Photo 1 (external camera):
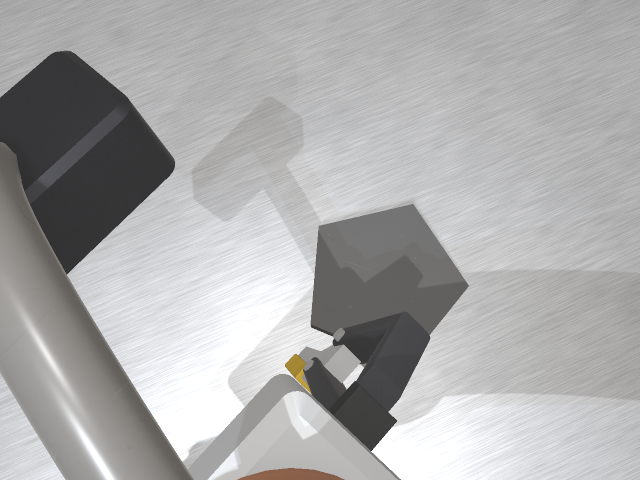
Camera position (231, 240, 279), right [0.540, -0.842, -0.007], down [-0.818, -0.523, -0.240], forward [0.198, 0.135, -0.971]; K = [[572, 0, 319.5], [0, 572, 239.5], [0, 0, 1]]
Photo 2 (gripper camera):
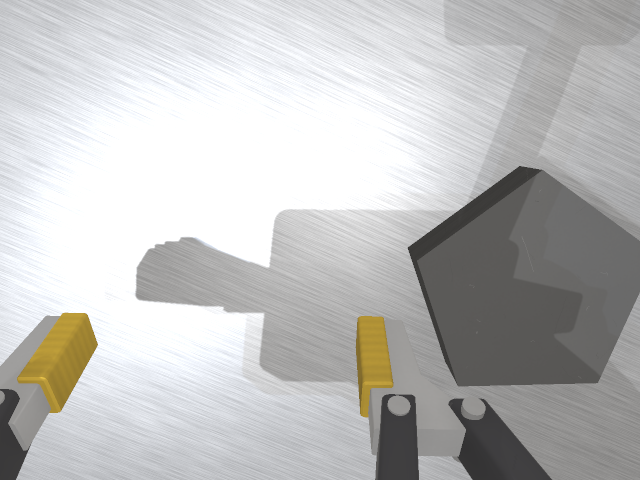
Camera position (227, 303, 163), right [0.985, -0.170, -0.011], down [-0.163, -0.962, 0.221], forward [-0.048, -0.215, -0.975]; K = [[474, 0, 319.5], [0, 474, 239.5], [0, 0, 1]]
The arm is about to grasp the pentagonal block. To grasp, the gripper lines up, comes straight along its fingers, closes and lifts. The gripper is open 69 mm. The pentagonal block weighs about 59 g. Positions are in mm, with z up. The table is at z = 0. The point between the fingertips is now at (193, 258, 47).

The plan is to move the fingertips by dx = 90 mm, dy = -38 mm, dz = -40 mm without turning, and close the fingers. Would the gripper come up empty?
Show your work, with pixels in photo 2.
Open fingertips: (421, 344) and (618, 346)
Their height above the table: 7 mm
Way in: clear.
The fingers overlap it by 12 mm from their tips.
Width at the pads: 55 mm
Once gripped, the pads press on it about 20° from head-on.
Weight: about 59 g
Center of mass: (522, 285)
The pads can hold that.
Answer: No

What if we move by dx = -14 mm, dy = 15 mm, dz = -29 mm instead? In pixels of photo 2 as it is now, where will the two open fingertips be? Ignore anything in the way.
(83, 255) and (301, 258)

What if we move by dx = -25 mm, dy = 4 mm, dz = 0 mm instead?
(0, 331) and (261, 334)
